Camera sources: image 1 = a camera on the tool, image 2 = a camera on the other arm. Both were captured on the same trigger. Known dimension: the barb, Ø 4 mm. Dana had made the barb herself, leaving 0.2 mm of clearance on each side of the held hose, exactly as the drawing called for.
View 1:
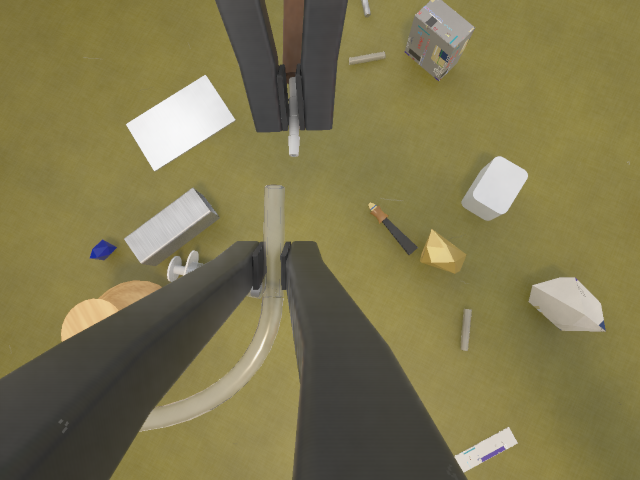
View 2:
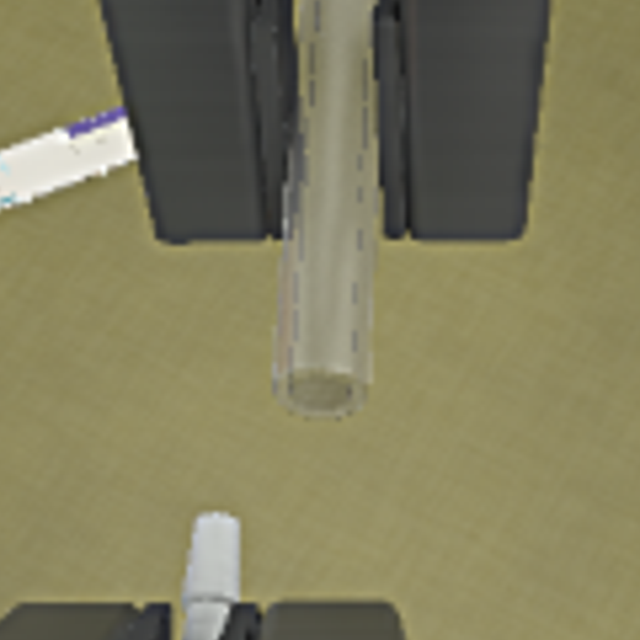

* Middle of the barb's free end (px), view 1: [293, 155]
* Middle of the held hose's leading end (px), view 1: [274, 186]
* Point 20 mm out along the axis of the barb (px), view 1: [293, 213]
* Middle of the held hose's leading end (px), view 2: [320, 394]
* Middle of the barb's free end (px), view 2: [218, 525]
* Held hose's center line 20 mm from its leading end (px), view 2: [333, 173]
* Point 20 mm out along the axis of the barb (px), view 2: [238, 289]
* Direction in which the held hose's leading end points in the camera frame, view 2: [-0.04, 0.89, -0.46]
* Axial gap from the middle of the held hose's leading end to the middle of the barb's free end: 11 mm
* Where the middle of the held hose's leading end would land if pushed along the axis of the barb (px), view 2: [311, 527]
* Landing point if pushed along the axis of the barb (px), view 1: [275, 155]

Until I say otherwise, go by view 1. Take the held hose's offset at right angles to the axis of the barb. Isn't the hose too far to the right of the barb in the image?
No

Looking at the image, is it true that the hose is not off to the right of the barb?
Yes
